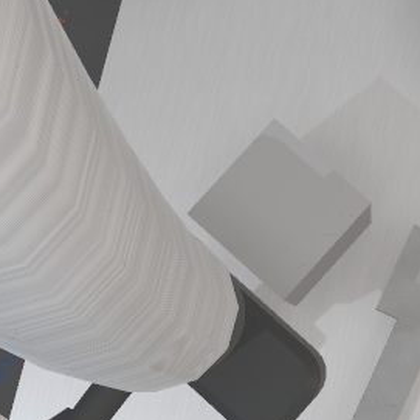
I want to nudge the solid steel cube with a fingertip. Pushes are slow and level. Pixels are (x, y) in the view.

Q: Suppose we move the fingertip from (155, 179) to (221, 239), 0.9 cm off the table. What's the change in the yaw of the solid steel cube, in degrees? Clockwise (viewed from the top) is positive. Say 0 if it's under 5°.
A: -33
